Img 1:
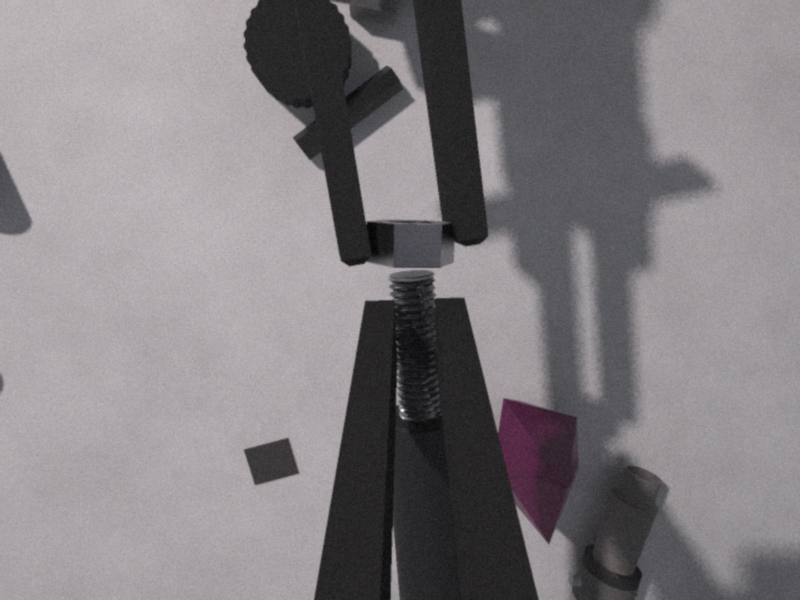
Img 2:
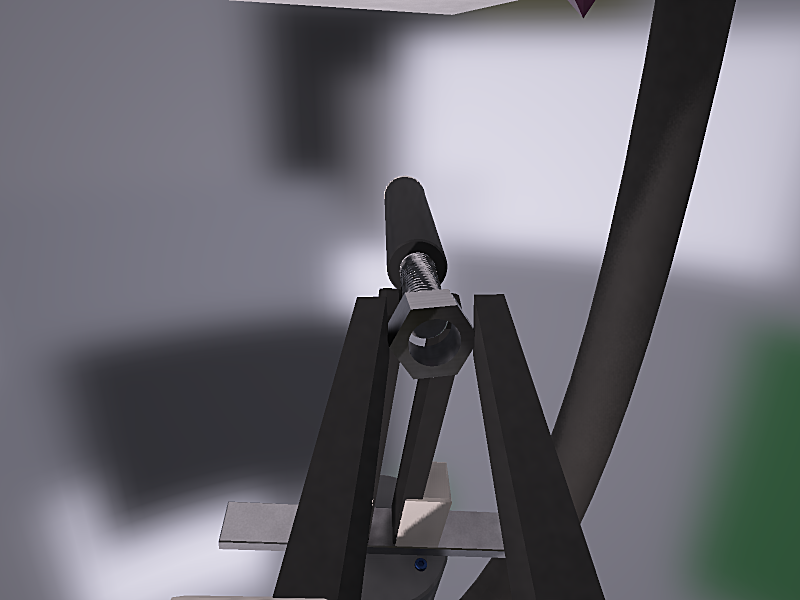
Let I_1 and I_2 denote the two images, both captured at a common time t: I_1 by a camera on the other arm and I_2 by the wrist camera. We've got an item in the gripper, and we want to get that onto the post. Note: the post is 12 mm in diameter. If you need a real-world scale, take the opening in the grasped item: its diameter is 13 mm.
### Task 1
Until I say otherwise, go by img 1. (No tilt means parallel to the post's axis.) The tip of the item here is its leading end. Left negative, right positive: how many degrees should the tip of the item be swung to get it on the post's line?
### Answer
6°
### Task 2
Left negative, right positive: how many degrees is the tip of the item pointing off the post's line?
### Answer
-6°
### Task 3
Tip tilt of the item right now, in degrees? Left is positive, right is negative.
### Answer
+6°
